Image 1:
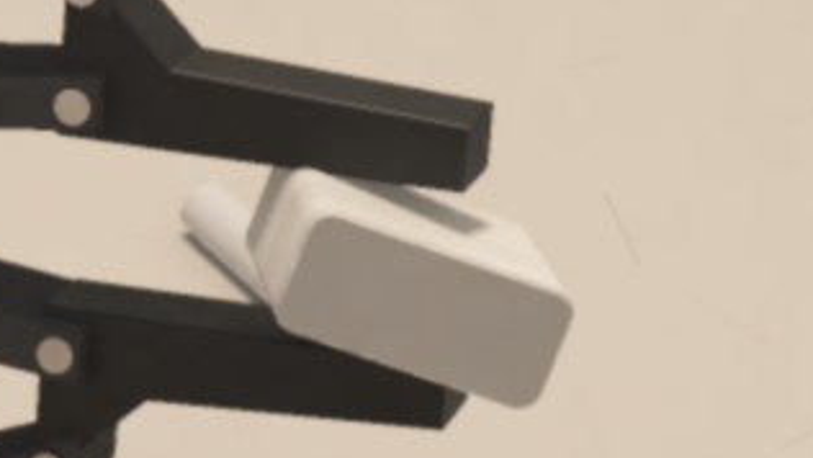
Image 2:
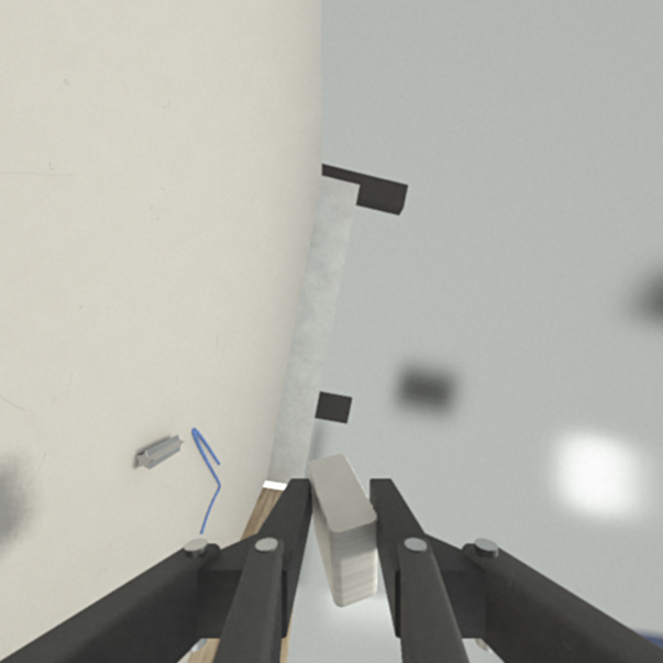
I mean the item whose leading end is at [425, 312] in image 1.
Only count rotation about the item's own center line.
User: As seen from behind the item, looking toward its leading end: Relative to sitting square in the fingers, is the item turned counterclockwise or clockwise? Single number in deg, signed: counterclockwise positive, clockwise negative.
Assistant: 18
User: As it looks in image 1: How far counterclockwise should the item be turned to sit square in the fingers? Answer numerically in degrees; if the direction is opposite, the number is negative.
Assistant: 18
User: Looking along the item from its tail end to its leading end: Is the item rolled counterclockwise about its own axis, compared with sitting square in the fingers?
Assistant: yes
